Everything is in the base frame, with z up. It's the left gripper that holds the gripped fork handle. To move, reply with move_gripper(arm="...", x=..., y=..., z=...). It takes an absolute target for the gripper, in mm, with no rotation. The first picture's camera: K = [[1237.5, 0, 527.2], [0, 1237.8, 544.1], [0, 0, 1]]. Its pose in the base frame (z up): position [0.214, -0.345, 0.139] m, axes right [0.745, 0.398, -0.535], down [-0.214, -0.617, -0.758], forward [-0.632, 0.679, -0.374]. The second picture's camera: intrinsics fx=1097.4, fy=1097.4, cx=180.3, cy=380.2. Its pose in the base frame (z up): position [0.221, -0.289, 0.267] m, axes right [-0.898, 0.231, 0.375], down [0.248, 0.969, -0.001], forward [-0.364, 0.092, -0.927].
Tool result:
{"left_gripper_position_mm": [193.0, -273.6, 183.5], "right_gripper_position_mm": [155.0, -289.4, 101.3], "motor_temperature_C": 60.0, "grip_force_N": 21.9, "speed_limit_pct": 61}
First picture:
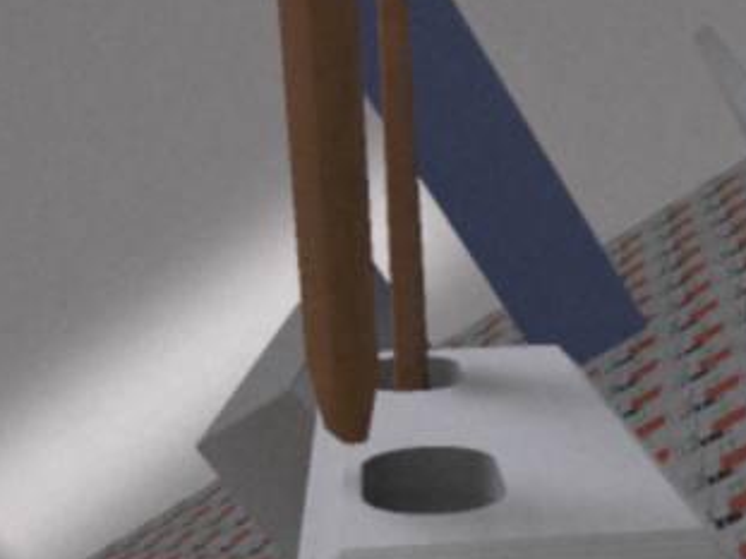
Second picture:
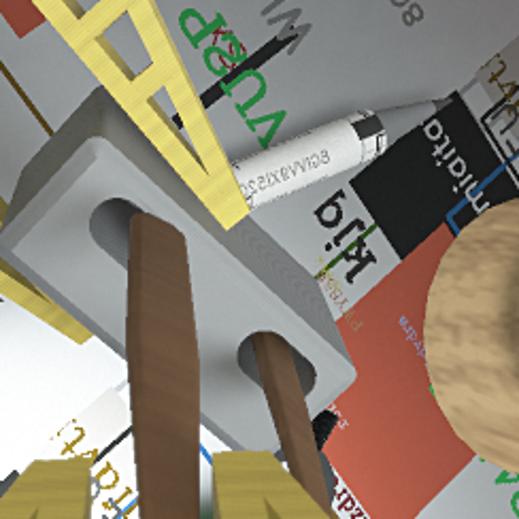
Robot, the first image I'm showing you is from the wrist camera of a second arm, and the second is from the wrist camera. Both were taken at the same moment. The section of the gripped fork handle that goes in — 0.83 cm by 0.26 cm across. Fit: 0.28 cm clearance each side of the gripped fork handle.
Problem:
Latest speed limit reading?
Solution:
61%
